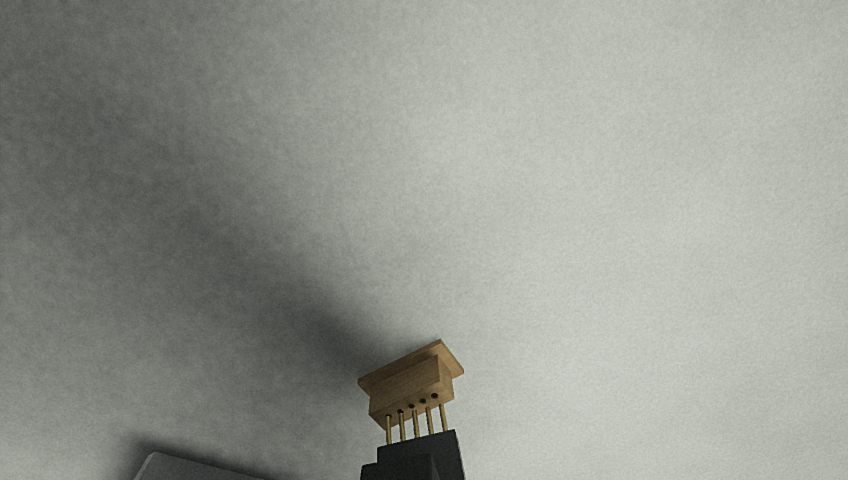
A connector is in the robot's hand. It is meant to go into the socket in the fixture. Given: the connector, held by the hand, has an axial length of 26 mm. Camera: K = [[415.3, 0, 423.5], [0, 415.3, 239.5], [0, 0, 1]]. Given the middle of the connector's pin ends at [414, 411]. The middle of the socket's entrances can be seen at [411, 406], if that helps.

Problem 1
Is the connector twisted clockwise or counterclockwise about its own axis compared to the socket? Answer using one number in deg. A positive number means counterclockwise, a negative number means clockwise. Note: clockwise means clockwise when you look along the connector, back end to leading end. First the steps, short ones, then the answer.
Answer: Across its leading end, its midline runs from [385, 418] to [443, 404]
Matched to the socket, that would run from [389, 423] to [440, 399]
So it's rolled about 18° clockwise
So: -18
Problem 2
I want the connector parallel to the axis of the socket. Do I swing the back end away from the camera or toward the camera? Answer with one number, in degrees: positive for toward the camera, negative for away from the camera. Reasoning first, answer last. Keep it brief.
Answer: If it were straight, the connector would be seen about 50° from end-on
It's seen about 57° from end-on
Its back end leans 57 - 50 = 7° away from the camera, so its leading end points toward the camera
So: 7
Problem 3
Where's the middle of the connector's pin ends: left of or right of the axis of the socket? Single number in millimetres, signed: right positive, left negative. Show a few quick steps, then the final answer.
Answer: Leading end at [414, 411], socket at [411, 406]
Gap along the axis ≈ 1.4 mm
Pushed straight in, it lands at [414, 405]
Its miss has a component of 3.1 px right
Scale that way ≈ 5.33 px/mm
Offset = 3.1 / 5.33 = 0.6 mm
So: 0.6
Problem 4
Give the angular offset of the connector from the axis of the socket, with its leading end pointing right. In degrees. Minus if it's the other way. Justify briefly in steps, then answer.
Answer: Leading end at [414, 411]
10 mm back along its center line: [420, 465]
If it were straight, that would be at [415, 462]
The difference has a component of 5.0 px right
At about 6.09 px/mm, that's 5.0 / 6.09 = 0.8 mm
Its back end leans asin(0.8 / 10) = 5° that way, so its leading end points left
So: -5
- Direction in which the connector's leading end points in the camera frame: [-0.12, -0.56, 0.82]
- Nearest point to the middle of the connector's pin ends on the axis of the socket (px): [411, 412]
